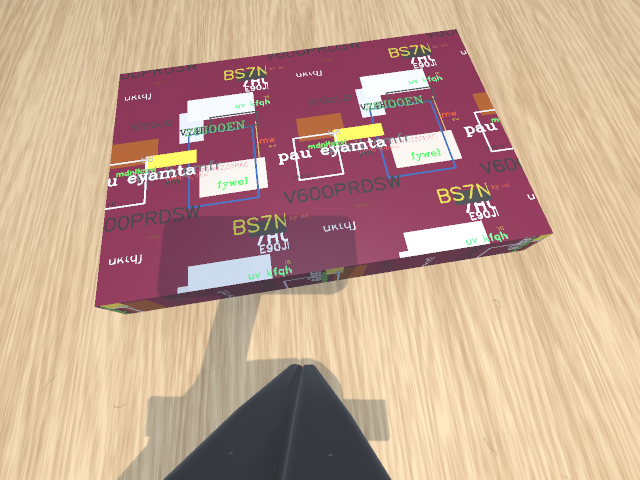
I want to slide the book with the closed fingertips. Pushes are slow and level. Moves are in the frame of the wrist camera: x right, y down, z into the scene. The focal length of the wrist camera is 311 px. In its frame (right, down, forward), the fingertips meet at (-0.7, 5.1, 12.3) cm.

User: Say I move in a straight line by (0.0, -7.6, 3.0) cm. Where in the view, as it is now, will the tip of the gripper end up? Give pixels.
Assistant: (305, 190)

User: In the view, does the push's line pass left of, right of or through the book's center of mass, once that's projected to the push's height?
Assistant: Through it

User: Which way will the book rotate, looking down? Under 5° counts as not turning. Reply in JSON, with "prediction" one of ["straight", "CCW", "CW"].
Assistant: {"prediction": "straight"}
